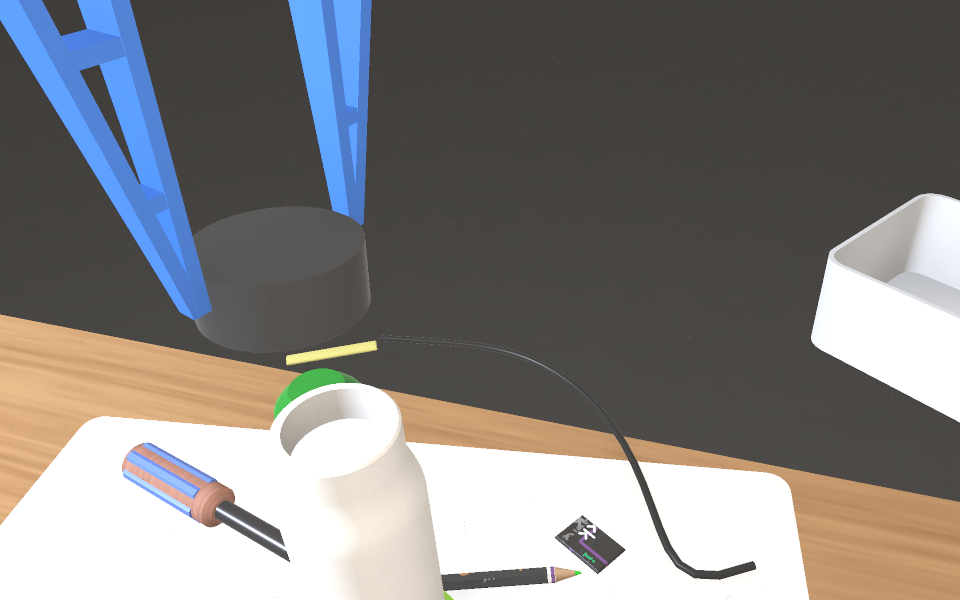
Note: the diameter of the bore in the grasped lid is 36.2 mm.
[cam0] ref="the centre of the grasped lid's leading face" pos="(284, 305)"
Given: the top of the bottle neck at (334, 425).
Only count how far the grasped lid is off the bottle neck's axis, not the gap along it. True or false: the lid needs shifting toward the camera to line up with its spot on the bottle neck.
True
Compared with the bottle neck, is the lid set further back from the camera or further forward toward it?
Further back
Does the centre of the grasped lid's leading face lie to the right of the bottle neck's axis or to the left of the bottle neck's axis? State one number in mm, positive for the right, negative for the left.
-4.8
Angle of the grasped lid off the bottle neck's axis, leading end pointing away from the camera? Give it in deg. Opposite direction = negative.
-4
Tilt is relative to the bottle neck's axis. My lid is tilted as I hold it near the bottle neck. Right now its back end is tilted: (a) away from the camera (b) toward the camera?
a
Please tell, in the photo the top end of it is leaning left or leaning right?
right
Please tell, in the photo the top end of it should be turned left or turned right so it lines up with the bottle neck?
left
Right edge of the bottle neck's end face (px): (396, 408)
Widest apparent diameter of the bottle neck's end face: 130 px
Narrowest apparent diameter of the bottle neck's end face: 86 px
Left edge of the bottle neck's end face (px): (270, 442)
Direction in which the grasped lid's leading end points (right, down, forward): [0.01, 0.86, 0.50]
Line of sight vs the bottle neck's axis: 48°
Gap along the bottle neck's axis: 39.7 mm
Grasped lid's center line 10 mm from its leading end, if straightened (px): (275, 270)
